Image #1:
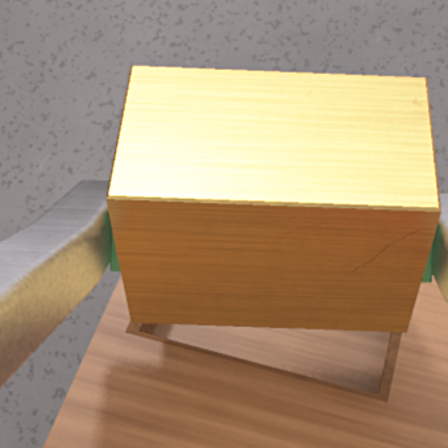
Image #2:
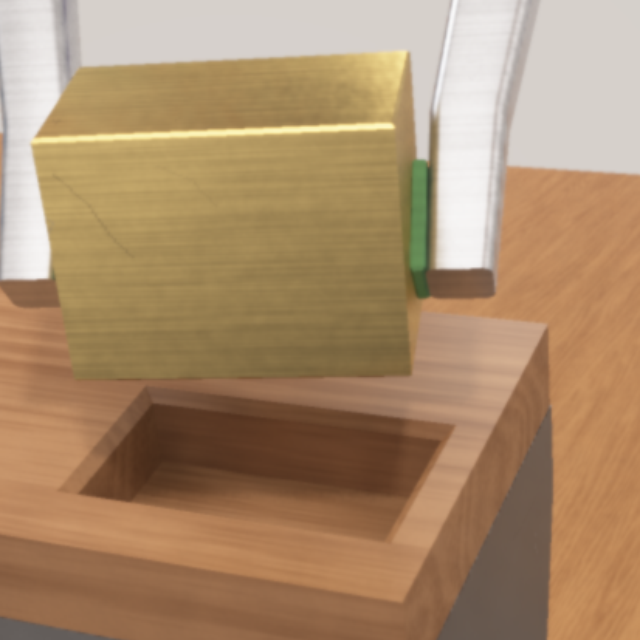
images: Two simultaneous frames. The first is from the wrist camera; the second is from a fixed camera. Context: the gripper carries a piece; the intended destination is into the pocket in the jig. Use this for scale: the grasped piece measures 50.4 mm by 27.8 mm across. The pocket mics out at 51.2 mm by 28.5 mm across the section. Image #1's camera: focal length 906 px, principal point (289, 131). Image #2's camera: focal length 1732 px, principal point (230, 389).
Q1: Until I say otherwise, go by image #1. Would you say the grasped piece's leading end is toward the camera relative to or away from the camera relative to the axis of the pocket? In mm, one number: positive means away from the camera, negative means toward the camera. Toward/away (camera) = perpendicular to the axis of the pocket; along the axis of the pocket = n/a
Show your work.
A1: Image #1: leading end at (271, 263), pocket at (275, 298)
Image #2: leading end at (254, 333), pocket at (257, 457)
Let g be the gap along the axis, d the offset away from image #1's camera, and s the offset to the right in image #1
s ≈ -1.0 mm
In image #1 it looks 6.5 mm out along the axis: 0.5 g + 0.87 d = 6.5
In image #2 it looks 19.1 mm out along the axis: 0.84 g - 0.53 d + 0.12 s = 19.1
Solving: g = 20.3 mm, d = -4.2 mm
Answer: -4.2

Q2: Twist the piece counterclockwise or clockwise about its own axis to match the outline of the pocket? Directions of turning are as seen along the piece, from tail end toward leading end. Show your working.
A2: Across its leading end, its midline runs from (143, 259) to (399, 268)
Matched to the pocket, that would run from (150, 233) to (397, 295)
So it's rolled about 14° counterclockwise
Answer: Clockwise

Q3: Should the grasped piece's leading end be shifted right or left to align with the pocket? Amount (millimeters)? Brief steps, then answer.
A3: Leading end at (271, 263), pocket at (275, 298)
Gap along the axis ≈ 20.3 mm
Pushed straight in, it lands at (269, 315)
Its miss has a component of 4.7 px left
Scale that way ≈ 4.73 px/mm
Offset = 4.7 / 4.73 = 1.0 mm
Answer: 1.0 mm right
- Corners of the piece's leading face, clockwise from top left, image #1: (151, 202), (395, 211), (403, 331), (134, 321)
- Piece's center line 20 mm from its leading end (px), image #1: (274, 203)
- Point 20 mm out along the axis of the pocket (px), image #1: (277, 247)
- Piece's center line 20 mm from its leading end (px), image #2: (240, 216)
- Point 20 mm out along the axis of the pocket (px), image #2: (244, 348)
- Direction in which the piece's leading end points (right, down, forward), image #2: [0.11, 0.85, 0.51]
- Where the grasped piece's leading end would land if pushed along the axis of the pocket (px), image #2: (267, 443)
